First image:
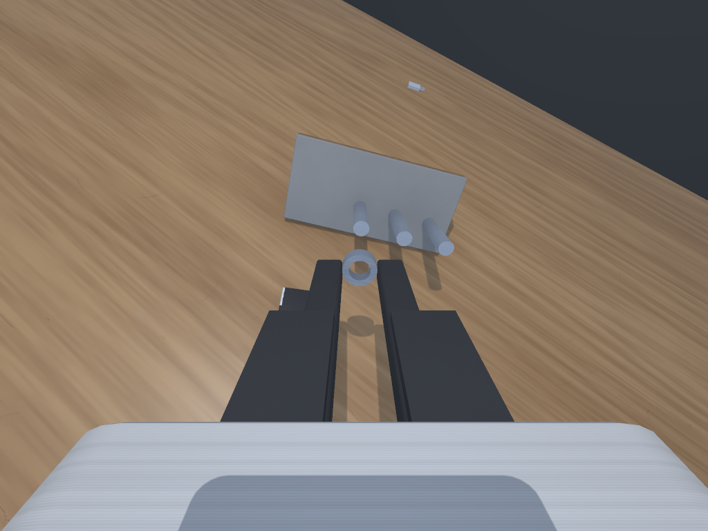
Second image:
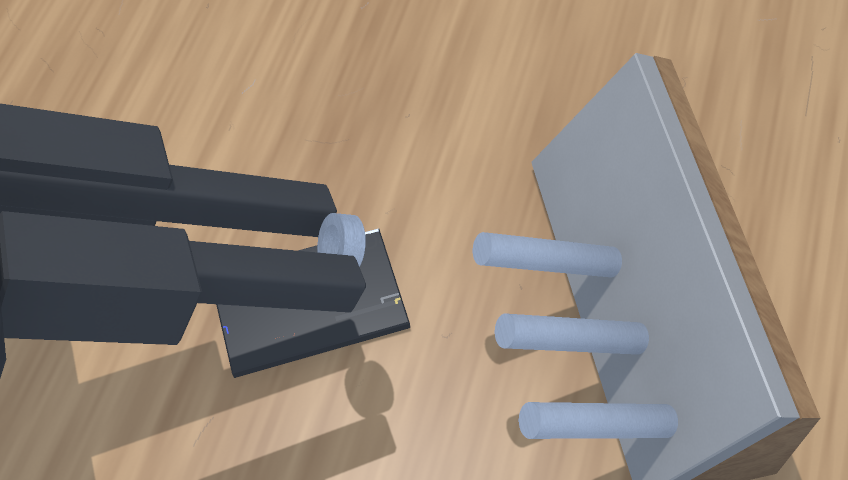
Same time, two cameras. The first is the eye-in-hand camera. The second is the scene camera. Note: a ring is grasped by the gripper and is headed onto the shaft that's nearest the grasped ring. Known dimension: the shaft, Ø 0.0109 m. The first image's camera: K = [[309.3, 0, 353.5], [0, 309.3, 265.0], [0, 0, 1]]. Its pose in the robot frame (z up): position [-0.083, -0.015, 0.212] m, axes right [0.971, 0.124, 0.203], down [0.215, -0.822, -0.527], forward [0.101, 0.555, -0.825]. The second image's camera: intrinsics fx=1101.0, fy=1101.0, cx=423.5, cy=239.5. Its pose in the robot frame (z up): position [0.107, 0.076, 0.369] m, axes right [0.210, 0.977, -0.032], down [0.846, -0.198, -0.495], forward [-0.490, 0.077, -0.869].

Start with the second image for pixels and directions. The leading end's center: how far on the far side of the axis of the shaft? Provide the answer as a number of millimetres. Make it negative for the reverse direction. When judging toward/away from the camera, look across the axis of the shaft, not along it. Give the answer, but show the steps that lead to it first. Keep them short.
The second image: leading end at (351, 244), shaft at (481, 248)
The first image: leading end at (359, 264), shaft at (361, 228)
Let g be the gap along the axis, d the offset away from the second image's camera, and s the offset downward in the second image
s ≈ 2.9 mm
In the second image it looks 40.1 mm out along the axis: 0.83 g + 0.56 d = 40.1
In the first image it looks -2.3 mm across the axis (right is positive): -0.79 d + 0.61 s = -2.3
Solving: g = 44.8 mm, d = 5.2 mm
Answer: 5.2
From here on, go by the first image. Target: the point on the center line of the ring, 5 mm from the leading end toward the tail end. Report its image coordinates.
(359, 268)
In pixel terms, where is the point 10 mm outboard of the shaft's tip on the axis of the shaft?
(361, 233)
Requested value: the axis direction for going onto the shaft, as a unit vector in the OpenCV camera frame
[0.00, -0.43, 0.90]
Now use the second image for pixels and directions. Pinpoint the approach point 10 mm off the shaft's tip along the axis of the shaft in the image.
(456, 246)
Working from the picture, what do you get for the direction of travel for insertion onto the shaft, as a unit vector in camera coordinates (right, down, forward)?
[0.85, 0.09, 0.52]
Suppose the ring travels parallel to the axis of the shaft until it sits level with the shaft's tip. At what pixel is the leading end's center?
(472, 256)
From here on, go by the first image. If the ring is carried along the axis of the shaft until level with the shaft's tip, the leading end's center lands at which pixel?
(358, 236)
